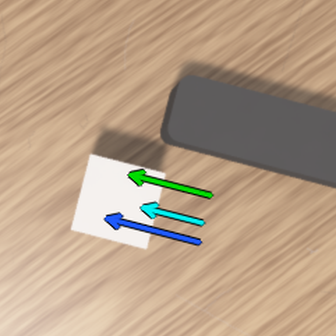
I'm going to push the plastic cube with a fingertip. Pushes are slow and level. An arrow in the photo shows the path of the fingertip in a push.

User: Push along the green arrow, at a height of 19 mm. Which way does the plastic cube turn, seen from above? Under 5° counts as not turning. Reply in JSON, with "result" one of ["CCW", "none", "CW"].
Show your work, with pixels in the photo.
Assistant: The push goes from [210, 195] to [131, 174].
In the photo, it goes mostly left.
The center of mass is at [116, 199].
The push's line passes above the center of mass.
Pushing left, above the center of mass, turns it counterclockwise.
Answer: {"result": "CCW"}
